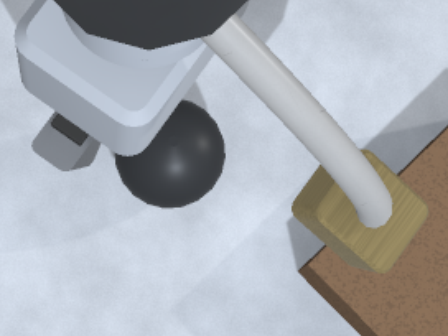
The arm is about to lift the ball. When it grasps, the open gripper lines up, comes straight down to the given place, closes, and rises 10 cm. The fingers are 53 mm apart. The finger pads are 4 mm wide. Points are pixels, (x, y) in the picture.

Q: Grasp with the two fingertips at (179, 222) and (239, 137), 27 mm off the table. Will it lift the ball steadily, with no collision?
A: No
